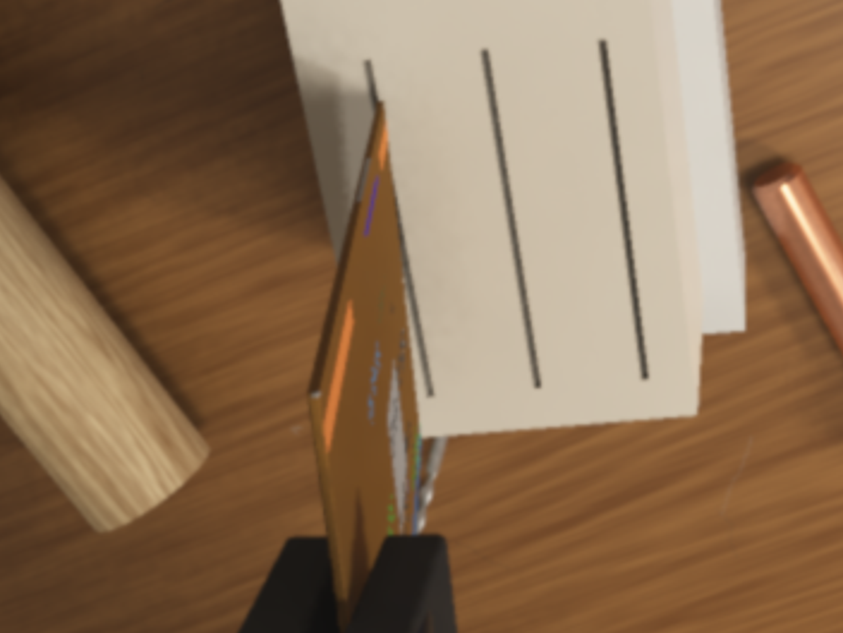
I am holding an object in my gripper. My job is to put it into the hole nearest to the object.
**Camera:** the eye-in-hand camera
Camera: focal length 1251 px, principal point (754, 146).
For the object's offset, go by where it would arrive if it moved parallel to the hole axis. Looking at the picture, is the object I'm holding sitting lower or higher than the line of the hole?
lower
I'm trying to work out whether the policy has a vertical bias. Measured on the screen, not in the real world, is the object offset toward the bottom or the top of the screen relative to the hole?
Bottom
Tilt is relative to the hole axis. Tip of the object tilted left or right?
Left
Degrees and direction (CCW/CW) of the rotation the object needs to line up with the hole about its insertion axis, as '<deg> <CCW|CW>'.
4.0 CCW
